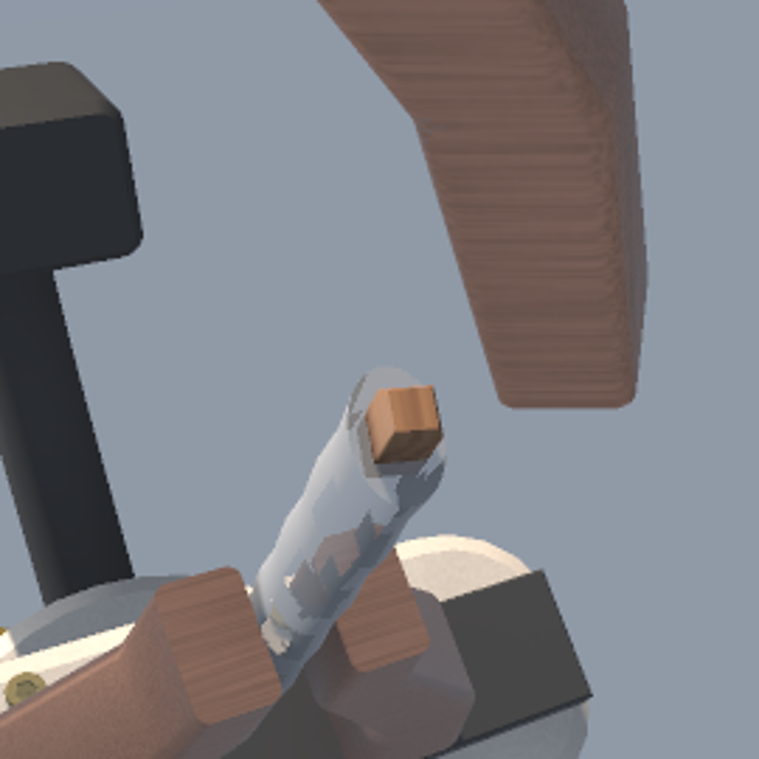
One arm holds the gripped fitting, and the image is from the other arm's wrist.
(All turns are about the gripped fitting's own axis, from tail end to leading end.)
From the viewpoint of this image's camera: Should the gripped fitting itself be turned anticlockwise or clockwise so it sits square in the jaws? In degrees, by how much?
10° anticlockwise
